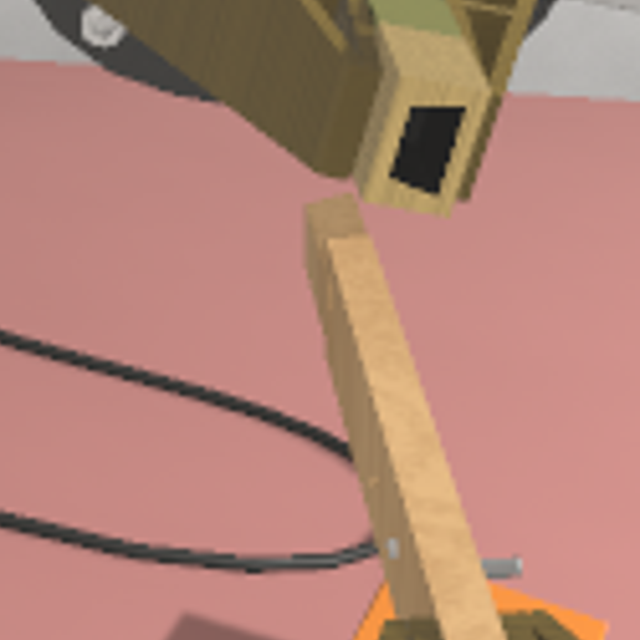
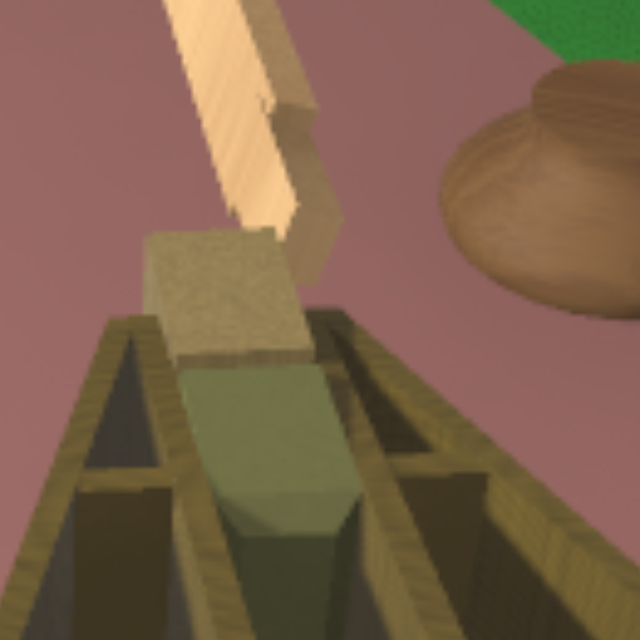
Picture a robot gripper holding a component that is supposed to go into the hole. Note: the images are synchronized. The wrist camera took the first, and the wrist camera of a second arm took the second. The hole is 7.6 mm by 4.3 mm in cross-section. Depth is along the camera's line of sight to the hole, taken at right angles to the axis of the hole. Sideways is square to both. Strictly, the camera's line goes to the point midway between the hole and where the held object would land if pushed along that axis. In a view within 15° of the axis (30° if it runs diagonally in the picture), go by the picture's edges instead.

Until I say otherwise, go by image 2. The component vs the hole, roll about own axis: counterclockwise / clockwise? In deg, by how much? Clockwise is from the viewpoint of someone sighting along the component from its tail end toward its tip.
counterclockwise, 15°
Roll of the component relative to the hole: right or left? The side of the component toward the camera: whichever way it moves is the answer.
right
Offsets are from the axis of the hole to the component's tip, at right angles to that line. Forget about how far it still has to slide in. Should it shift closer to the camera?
Yes
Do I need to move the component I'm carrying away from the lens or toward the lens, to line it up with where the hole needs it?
I need to move it toward the lens.
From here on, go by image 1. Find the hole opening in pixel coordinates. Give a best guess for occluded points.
(425, 147)
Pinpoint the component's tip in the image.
(328, 233)
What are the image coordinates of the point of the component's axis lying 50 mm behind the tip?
(445, 623)
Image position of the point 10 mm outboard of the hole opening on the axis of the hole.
(448, 202)
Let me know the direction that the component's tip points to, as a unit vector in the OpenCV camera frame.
[-0.04, -0.58, 0.81]
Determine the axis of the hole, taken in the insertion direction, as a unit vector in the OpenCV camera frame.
[-0.04, -0.58, 0.81]
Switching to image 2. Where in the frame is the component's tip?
(304, 250)
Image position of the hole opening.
(205, 306)
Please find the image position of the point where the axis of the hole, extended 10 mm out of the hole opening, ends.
(179, 212)
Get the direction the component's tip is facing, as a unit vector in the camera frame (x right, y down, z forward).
[0.04, 0.57, -0.82]
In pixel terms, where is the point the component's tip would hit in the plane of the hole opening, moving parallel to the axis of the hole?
(340, 352)
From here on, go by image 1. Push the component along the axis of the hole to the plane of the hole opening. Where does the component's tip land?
(310, 173)
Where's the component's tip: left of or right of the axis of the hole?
left
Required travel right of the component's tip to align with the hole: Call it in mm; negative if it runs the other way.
+8.8
